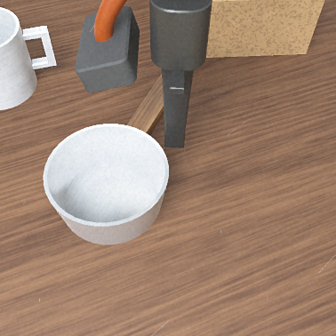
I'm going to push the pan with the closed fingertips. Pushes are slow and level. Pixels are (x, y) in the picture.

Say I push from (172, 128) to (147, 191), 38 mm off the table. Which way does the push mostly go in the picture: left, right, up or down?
down

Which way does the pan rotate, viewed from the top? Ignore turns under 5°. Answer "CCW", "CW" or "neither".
CW
